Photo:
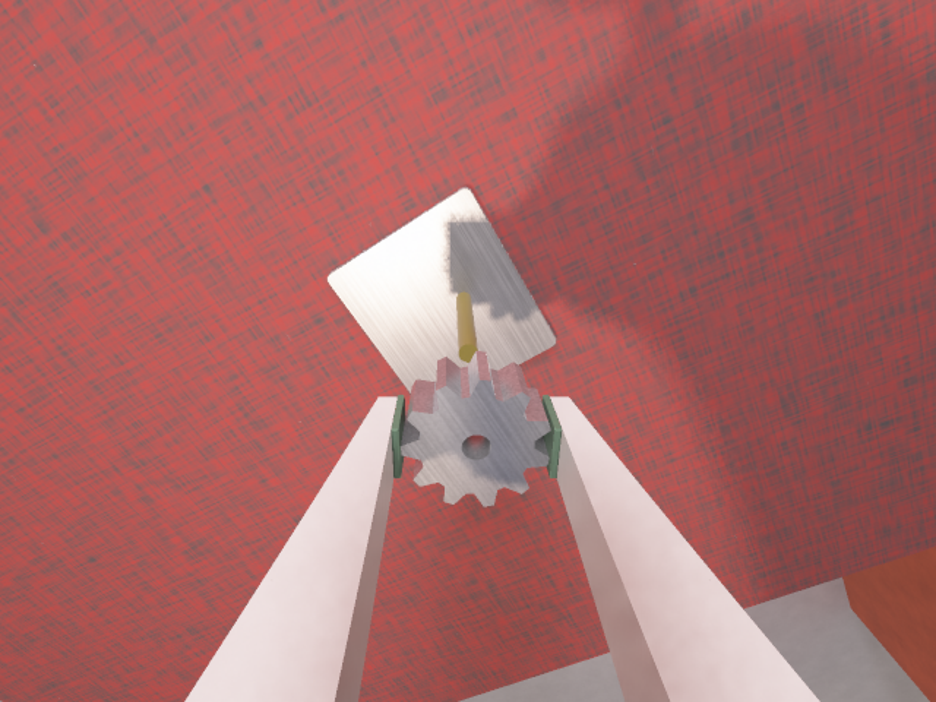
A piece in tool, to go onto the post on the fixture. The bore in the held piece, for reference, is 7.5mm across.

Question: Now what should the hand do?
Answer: It's lined up and straight, so slide it straight on.
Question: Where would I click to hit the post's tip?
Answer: (468, 353)
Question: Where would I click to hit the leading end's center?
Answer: (473, 412)
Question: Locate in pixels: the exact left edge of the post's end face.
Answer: (458, 354)
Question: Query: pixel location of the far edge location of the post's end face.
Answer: (469, 362)
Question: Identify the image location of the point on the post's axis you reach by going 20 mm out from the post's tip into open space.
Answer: (470, 378)
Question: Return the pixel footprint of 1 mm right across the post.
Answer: 2.8
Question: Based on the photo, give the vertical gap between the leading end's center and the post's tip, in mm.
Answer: 40.7
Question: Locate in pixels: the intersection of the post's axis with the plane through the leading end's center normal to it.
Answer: (473, 412)
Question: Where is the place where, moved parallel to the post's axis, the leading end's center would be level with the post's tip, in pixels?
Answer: (468, 353)
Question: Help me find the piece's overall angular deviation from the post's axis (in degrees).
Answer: 0
